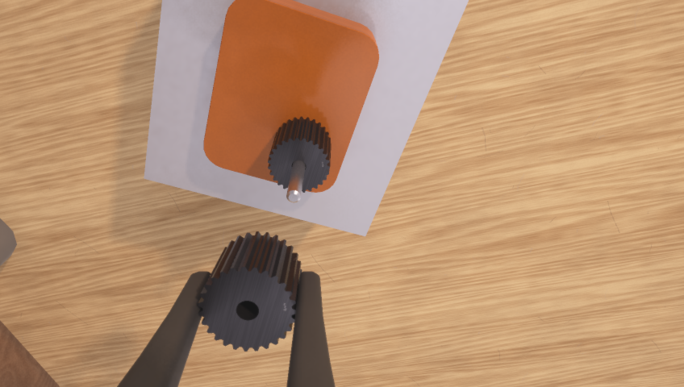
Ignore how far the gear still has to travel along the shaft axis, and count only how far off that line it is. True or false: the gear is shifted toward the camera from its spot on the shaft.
False

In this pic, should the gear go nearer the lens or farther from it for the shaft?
Nearer

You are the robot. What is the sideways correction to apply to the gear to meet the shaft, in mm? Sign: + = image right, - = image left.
+6 mm

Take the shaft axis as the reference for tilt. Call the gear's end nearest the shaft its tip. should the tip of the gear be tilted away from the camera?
no
